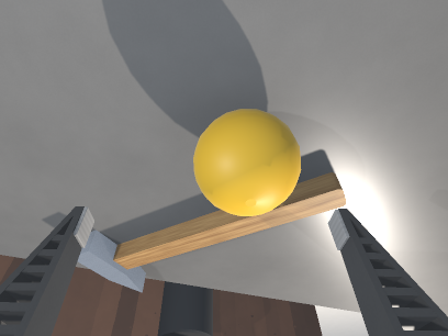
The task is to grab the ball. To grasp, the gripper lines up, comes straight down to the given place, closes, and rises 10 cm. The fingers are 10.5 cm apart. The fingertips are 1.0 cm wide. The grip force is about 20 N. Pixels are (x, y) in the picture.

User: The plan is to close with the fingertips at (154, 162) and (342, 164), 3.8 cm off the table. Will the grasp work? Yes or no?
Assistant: Yes
